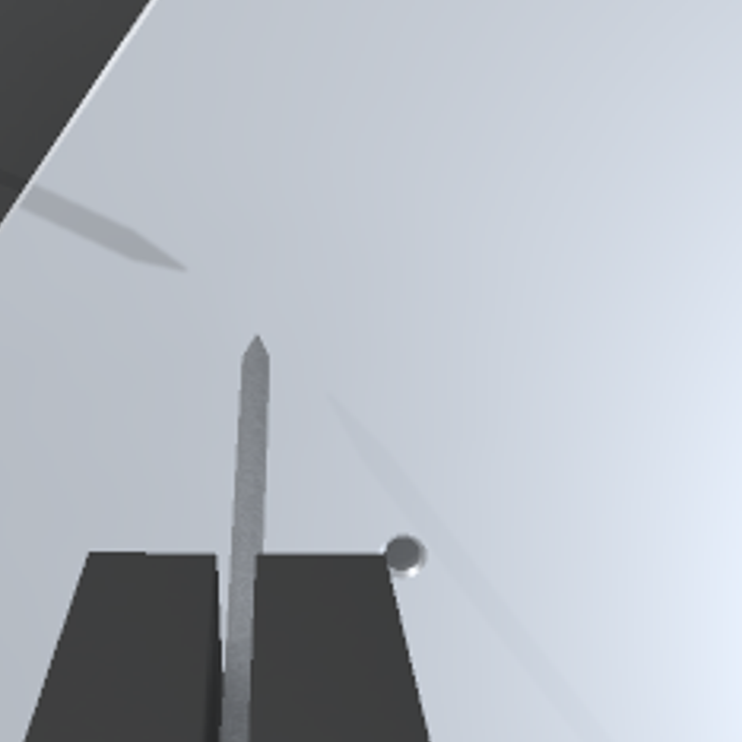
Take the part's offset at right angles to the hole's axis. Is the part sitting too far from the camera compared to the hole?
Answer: No

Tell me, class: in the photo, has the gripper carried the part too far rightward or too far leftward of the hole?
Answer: It has carried it too far leftward.

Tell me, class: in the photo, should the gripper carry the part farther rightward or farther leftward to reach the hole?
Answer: It should carry it farther rightward.

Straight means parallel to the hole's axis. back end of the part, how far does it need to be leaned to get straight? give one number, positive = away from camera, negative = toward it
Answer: -18°
